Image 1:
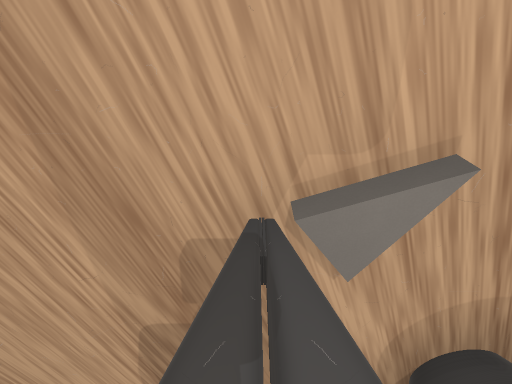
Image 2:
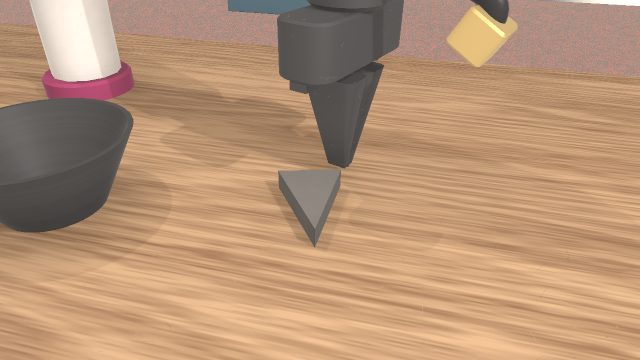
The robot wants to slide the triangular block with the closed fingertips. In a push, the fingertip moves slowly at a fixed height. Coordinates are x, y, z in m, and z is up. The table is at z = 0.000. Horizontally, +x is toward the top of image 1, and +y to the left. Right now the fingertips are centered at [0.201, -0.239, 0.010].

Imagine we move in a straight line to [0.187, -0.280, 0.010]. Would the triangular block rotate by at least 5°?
Yes

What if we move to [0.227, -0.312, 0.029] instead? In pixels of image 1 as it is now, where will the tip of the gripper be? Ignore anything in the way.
[477, 205]

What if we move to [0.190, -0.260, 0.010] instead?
[305, 248]

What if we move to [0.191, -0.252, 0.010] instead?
[288, 247]

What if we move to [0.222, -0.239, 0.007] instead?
[262, 185]
